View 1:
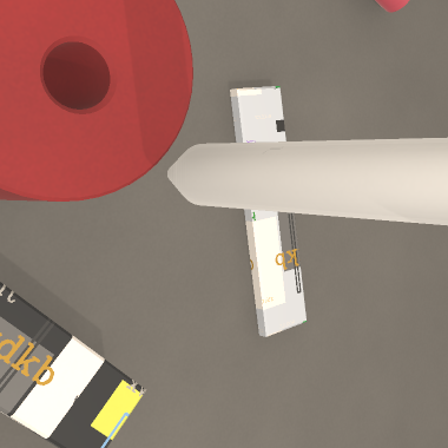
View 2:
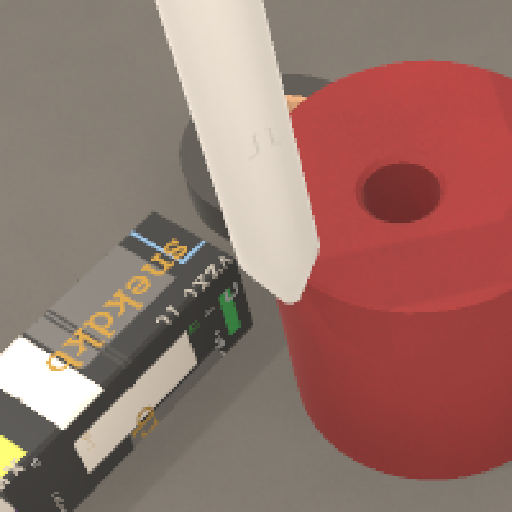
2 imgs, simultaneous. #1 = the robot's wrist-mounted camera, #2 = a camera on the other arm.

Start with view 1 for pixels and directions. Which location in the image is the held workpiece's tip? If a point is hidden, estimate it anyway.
(173, 173)
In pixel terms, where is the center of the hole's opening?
(80, 75)
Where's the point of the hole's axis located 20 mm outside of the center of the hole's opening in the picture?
(138, 60)
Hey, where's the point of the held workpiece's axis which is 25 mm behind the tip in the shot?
(254, 176)
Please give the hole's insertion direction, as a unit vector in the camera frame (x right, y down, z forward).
[-0.73, 0.02, 0.68]
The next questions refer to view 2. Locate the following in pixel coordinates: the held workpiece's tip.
(290, 295)
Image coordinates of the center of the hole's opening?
(401, 188)
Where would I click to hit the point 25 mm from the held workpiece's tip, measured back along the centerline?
(256, 170)
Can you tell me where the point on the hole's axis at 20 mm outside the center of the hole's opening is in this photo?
(389, 85)
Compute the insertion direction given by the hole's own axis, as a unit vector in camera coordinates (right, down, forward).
[0.01, 0.50, 0.87]
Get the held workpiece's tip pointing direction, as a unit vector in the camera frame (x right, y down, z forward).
[0.04, 0.50, 0.87]
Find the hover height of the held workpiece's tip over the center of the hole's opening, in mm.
0.2
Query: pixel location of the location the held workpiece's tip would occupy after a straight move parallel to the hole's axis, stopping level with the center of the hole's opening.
(291, 296)
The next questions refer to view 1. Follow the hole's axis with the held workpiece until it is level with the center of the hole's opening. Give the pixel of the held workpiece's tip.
(173, 173)
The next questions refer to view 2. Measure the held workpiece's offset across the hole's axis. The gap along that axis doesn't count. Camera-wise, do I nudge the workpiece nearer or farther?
farther
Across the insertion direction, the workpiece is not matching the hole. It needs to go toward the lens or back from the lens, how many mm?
Back from the lens, 16.9 mm.
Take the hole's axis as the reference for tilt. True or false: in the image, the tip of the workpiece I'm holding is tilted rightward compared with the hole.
True
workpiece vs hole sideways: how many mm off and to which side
17.9 mm, left
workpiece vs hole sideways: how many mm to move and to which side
17.9 mm, right
